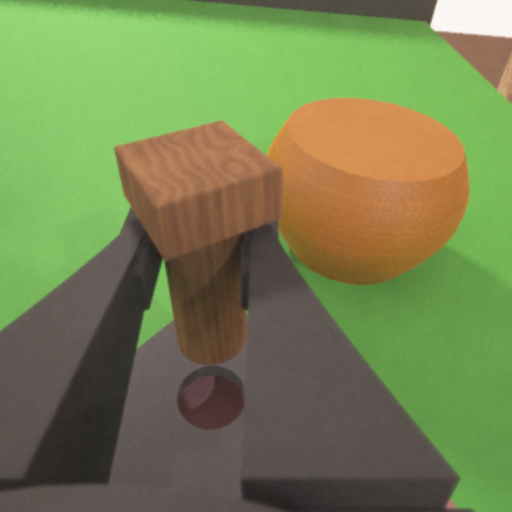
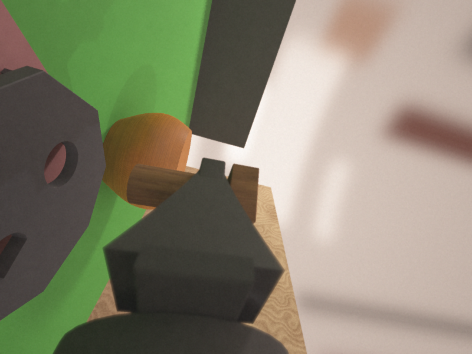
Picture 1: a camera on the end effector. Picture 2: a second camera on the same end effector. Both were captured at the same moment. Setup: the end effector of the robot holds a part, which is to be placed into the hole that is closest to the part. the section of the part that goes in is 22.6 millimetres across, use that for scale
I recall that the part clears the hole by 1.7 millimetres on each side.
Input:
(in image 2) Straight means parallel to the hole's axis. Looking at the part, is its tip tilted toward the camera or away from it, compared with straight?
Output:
away
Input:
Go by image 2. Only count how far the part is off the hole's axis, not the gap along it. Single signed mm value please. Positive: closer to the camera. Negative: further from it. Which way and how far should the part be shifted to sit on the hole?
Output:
-1.8
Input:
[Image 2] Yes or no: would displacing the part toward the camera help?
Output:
No
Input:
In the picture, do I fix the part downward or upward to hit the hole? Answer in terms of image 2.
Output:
Fix it upward in the picture.
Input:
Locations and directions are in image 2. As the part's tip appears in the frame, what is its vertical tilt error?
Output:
Tip tilted down
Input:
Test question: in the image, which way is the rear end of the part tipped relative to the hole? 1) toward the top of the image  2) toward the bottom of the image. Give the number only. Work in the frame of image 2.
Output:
1
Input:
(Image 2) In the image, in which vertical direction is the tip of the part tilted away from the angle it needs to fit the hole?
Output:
Down
